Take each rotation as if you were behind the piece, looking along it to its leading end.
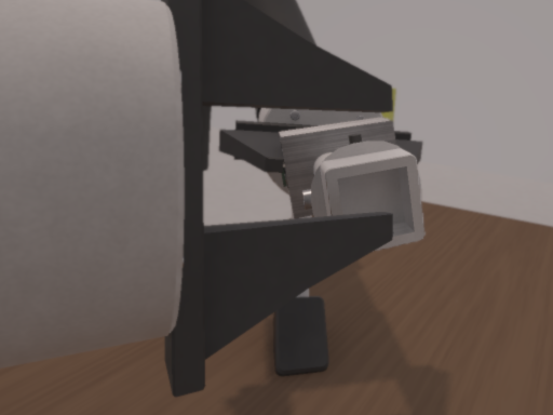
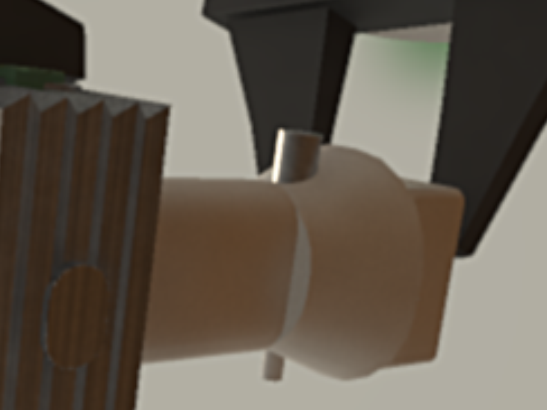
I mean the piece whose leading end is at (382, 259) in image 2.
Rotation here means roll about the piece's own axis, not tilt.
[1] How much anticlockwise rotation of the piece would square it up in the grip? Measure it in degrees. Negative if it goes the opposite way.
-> +12

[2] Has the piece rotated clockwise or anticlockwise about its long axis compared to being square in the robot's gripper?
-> clockwise
